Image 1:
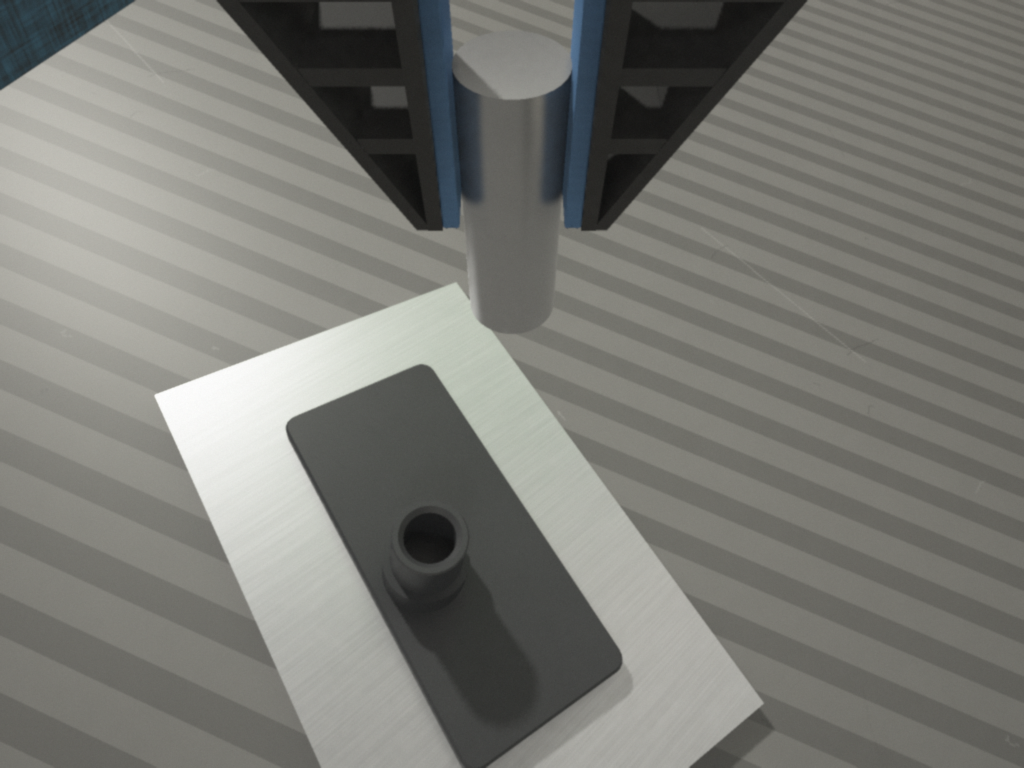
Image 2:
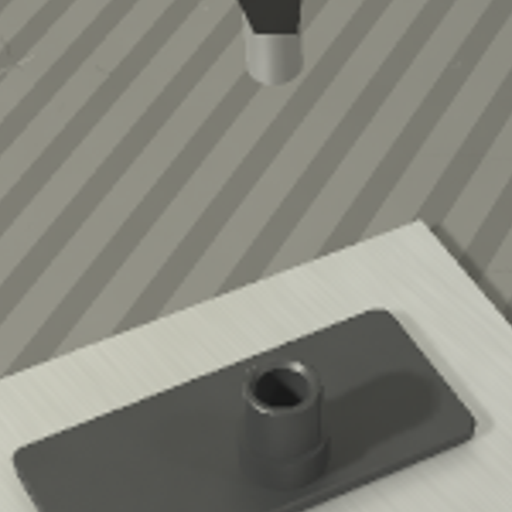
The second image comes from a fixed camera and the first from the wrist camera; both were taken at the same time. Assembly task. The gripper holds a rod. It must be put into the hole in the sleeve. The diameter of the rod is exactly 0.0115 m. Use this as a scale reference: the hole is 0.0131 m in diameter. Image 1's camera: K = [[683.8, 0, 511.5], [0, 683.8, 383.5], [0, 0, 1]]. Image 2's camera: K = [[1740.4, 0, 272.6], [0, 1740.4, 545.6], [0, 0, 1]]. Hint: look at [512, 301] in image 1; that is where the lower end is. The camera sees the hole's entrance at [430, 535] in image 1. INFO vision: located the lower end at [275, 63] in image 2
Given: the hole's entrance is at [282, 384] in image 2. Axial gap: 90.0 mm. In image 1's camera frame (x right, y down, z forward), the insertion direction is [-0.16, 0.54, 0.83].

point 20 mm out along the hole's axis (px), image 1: [436, 503]
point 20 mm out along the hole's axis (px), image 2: [281, 326]
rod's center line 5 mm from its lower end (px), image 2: [274, 46]
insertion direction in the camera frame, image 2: [0.02, 0.60, 0.80]
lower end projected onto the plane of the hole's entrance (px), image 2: [281, 367]
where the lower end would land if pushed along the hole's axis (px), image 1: [453, 534]
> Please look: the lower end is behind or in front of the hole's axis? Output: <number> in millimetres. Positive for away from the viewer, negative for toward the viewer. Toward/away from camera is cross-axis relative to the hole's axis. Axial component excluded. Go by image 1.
1.5
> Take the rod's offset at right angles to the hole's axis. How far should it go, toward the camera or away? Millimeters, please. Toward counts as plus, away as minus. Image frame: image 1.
+1.5 mm
